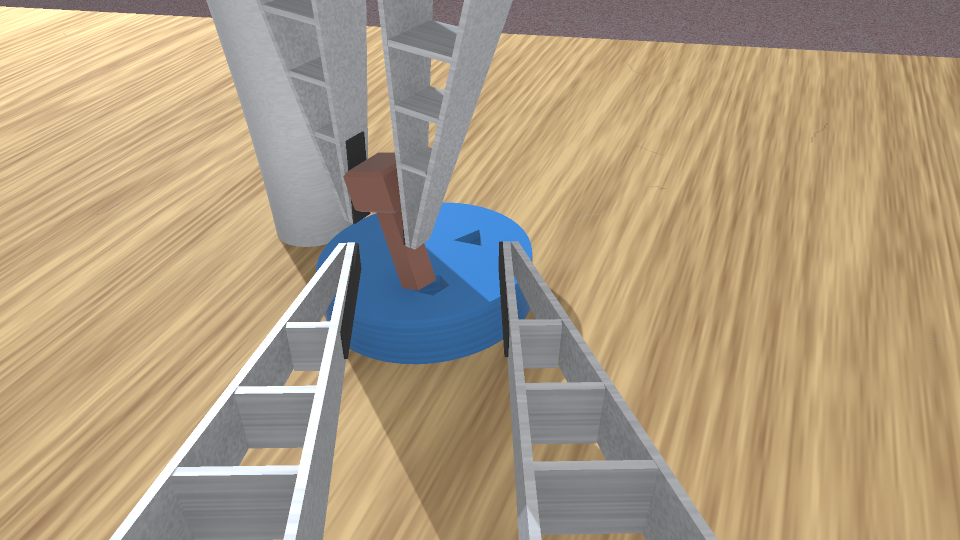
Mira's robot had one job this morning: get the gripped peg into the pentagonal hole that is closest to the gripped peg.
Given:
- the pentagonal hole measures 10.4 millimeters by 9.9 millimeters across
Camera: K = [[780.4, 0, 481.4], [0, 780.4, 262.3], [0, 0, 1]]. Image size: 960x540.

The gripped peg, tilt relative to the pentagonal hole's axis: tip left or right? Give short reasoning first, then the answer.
Tip at (419, 281)
30 mm back along its center line: (387, 186)
If it were straight, that would be at (407, 188)
The difference has a component of 19.3 px left
At about 3.74 px/mm, that's 19.3 / 3.74 = 5.2 mm
Its top leans asin(5.2 / 30) = 10° that way, so its tip points right
=> right

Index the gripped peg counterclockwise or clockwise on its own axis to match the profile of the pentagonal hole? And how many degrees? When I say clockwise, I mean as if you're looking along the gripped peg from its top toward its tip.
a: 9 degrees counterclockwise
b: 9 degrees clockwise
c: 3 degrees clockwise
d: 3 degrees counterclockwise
a

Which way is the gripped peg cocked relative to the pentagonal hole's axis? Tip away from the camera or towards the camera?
towards
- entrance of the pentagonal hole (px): (430, 284)
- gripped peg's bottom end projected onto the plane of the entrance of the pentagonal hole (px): (420, 285)
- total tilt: 13 degrees
